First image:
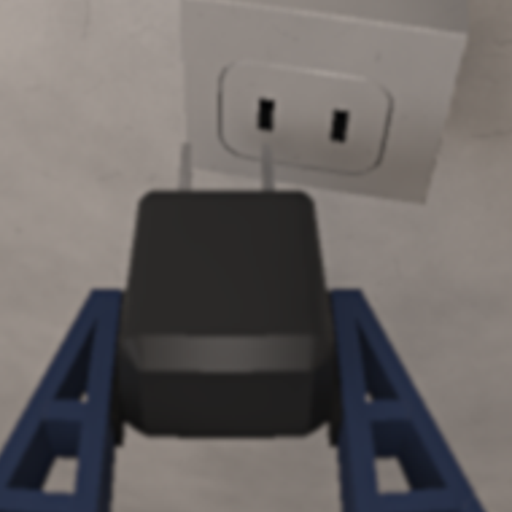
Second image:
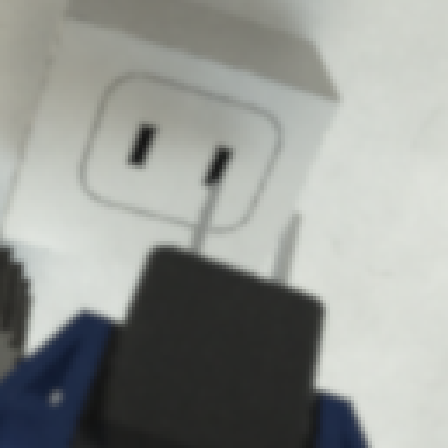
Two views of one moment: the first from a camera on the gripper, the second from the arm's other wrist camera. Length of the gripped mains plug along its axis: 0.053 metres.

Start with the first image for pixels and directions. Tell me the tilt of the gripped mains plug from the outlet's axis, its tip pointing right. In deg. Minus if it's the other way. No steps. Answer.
-9
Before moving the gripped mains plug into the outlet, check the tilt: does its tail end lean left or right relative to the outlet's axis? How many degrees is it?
right, 9°
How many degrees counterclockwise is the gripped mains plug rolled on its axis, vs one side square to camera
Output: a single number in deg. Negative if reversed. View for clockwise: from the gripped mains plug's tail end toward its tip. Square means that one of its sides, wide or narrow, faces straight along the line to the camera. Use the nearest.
0
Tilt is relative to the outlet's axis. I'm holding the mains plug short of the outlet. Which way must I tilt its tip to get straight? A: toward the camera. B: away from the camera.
A
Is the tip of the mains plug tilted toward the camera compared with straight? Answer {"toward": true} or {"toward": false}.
{"toward": false}
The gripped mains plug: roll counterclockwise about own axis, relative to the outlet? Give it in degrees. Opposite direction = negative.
2
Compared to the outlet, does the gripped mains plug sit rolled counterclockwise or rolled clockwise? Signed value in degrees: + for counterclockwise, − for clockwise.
2
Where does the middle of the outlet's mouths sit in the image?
(302, 120)
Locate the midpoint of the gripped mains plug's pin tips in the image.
(226, 158)
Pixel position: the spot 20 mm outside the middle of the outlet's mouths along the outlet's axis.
(283, 209)
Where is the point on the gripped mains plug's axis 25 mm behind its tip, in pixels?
(226, 255)
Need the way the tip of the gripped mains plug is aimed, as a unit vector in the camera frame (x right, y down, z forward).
[0.00, -0.44, 0.90]
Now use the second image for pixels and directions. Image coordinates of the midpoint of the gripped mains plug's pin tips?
(251, 211)
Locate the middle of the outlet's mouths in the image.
(180, 156)
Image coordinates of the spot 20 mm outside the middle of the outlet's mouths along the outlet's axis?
(186, 220)
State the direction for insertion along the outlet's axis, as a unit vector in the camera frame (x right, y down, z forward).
[-0.20, -0.54, 0.82]
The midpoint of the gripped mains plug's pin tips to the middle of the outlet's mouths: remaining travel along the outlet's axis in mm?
11 mm
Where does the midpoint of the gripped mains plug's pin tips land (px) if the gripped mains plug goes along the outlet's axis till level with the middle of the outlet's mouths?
(243, 176)
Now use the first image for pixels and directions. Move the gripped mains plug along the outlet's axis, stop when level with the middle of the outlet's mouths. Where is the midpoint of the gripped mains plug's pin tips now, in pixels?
(239, 110)
